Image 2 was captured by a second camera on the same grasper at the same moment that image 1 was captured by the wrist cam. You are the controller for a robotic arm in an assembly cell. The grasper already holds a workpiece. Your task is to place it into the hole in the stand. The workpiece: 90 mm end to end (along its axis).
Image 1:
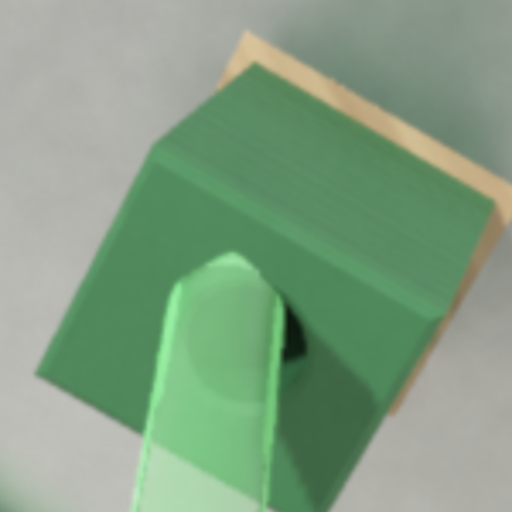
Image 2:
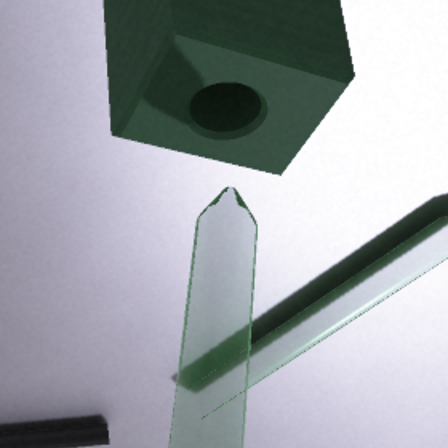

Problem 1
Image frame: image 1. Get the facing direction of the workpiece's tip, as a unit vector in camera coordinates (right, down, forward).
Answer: [0.01, -0.54, 0.84]
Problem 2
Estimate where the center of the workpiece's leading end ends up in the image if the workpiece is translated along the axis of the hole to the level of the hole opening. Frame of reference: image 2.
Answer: [225, 153]
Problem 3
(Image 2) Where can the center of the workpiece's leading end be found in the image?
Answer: [230, 192]
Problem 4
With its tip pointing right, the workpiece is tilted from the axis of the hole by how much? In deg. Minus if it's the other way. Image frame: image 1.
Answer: -8
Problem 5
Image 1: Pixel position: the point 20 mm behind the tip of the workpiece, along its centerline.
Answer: [213, 401]
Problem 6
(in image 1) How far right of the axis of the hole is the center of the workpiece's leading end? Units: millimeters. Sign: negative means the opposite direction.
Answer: +0.7
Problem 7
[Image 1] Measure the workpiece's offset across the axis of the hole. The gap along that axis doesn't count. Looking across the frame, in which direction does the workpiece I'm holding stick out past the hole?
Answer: To the right.
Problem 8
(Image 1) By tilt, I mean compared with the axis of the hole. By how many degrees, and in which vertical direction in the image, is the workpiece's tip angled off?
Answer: 14° up
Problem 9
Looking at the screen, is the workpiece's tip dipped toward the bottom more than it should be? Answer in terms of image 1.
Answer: No
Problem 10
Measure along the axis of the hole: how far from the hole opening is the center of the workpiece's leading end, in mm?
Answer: 7.1 mm
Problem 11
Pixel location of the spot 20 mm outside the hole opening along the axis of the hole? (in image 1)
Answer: [188, 425]
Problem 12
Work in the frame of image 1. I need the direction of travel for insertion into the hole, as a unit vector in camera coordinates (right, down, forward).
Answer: [0.15, -0.32, 0.93]
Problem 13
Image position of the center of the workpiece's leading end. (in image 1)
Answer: [232, 265]
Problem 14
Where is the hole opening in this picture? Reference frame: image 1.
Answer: [244, 348]
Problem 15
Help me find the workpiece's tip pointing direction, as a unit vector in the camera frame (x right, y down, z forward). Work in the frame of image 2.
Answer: [0.01, -0.74, 0.67]
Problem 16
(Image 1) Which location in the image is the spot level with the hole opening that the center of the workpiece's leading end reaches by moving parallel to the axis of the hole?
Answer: [250, 243]
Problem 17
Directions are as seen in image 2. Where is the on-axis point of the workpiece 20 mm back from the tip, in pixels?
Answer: [221, 288]
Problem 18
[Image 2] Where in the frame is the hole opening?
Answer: [225, 112]
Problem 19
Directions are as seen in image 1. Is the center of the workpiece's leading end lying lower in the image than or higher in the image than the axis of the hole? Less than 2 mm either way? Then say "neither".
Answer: higher
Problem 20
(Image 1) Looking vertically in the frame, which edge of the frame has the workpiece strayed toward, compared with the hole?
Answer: The top edge
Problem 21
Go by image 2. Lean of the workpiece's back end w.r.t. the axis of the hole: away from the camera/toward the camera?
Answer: toward
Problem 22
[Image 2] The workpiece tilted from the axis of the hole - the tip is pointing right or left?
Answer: right
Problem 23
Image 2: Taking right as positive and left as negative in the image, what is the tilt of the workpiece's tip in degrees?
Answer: 8°
